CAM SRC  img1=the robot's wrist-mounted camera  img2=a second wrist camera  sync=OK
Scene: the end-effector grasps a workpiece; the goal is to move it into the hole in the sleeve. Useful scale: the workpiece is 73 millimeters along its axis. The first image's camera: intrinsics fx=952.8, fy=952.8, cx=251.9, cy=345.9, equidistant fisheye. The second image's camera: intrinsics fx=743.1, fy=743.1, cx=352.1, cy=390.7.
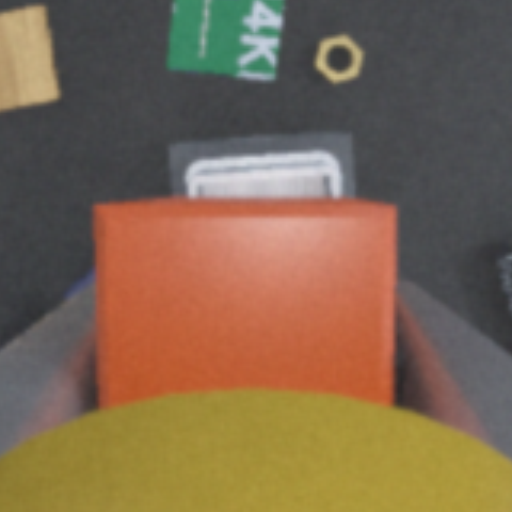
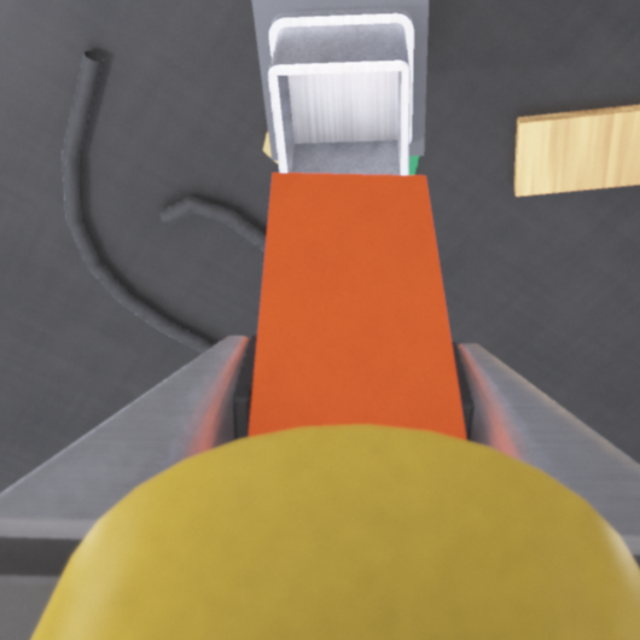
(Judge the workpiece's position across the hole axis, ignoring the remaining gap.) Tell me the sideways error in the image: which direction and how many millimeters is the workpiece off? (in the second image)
Right, 1.8 mm
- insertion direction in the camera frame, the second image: [0.01, -0.70, 0.71]
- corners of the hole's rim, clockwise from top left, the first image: [196, 183], [330, 174], [338, 306], [207, 315]
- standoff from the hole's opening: 0.0453 m
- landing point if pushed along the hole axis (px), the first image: [260, 247]
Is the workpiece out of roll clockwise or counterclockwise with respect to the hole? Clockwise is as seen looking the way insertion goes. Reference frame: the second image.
clockwise
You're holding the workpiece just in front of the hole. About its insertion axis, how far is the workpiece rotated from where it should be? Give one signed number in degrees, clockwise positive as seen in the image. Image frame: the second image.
+4°
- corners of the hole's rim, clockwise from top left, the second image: [276, 75], [401, 70], [401, 184], [289, 187]
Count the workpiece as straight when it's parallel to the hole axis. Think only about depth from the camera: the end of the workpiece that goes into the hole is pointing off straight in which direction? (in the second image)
Toward the camera
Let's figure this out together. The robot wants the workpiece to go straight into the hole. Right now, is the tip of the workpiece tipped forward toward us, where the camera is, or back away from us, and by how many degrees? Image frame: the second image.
Forward toward us, 4 degrees.
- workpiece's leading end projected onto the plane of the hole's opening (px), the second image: [349, 131]
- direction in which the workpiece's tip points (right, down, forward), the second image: [-0.02, -0.75, 0.66]
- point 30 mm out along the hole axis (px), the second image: [339, 195]
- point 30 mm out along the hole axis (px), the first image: [270, 265]
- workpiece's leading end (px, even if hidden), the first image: [261, 281]
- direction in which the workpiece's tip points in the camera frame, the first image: [0.03, -0.17, 0.99]
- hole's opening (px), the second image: [342, 132]
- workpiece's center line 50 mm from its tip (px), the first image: [251, 322]
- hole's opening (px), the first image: [268, 245]
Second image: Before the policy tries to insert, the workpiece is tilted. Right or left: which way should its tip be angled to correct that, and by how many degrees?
Right, 2 degrees
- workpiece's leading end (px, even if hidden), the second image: [347, 233]
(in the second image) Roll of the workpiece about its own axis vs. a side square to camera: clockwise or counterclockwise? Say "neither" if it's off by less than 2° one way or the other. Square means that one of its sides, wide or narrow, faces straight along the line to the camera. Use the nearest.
clockwise
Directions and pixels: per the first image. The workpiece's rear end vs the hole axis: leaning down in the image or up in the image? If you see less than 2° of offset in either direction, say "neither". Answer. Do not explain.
up
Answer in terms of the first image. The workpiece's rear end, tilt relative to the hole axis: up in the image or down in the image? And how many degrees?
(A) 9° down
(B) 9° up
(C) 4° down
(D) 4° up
D
